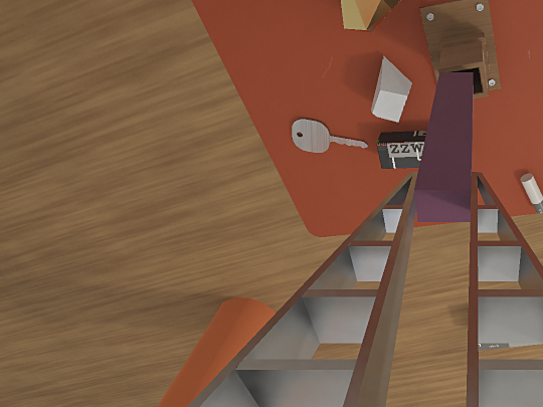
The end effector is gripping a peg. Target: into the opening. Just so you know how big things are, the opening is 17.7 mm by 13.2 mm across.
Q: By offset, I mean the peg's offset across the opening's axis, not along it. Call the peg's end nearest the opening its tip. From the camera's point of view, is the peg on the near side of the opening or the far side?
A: The far side.
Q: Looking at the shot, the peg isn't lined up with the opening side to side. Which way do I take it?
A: Right
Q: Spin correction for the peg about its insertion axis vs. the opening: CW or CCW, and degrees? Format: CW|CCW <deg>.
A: CCW 10
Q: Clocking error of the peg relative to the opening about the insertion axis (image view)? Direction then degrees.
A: CW 10 deg
